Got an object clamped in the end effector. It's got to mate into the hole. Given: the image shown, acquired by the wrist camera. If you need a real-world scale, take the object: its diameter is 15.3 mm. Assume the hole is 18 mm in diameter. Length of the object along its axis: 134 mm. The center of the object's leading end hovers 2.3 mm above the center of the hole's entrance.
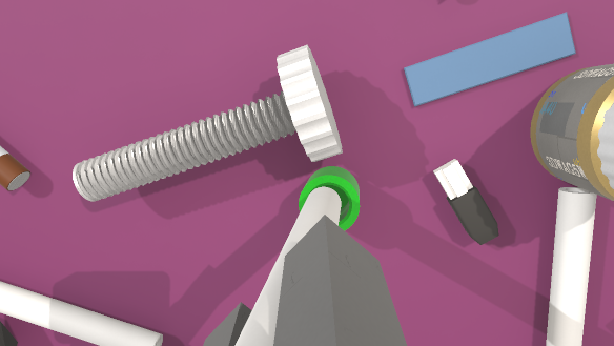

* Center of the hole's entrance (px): [329, 205]
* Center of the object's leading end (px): [323, 203]
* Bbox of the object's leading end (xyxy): [306, 186, 341, 220]
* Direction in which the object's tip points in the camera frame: [0.10, -0.21, 0.97]
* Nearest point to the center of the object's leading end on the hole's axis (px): [328, 206]
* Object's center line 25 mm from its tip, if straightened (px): [319, 218]
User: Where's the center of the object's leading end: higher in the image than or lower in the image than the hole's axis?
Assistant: Higher
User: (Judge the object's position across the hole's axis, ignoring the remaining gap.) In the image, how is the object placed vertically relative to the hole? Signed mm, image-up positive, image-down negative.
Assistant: +1.1 mm
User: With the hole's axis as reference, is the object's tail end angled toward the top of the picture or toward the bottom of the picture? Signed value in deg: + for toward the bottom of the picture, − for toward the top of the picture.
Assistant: 0.0
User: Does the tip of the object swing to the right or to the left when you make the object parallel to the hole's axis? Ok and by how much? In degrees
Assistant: Right, 0.1 degrees
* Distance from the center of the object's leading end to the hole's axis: 2.5 mm
